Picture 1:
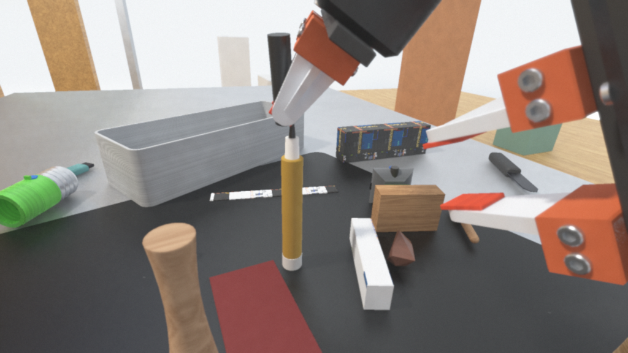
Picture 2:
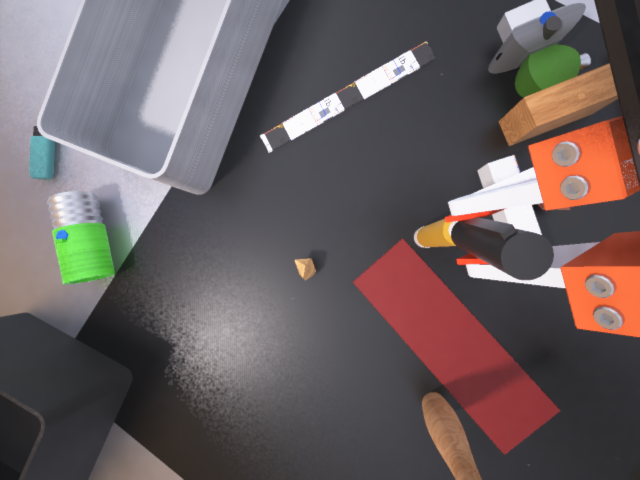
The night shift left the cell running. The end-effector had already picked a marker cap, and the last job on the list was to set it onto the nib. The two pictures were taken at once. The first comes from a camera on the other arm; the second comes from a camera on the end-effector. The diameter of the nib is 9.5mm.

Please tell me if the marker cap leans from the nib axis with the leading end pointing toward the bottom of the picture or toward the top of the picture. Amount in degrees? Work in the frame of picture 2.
Up, 9.0°

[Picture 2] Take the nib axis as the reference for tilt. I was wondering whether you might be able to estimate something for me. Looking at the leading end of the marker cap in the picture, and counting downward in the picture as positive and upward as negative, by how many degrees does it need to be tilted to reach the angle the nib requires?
+9.0°

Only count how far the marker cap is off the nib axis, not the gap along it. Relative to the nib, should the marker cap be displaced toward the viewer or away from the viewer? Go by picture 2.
Away from the viewer

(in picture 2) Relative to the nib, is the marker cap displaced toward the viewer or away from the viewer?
Toward the viewer

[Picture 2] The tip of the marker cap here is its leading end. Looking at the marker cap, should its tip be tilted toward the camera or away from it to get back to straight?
toward

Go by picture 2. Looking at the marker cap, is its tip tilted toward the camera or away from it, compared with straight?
away
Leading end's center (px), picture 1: (285, 122)
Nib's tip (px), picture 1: (292, 123)
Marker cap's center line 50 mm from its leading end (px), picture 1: (278, 34)
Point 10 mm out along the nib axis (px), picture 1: (292, 107)
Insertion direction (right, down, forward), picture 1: [-0.03, 0.91, 0.42]
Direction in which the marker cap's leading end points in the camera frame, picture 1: [0.02, 0.83, 0.55]
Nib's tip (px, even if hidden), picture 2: (475, 226)
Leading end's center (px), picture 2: (466, 233)
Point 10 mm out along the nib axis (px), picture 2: (484, 224)
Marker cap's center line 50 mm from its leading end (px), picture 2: (526, 256)
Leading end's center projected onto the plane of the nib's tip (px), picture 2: (466, 234)
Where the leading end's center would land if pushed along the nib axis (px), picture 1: (285, 124)

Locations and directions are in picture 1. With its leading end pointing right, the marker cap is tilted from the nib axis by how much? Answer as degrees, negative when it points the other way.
+3.3

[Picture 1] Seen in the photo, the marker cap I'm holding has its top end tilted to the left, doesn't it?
Yes
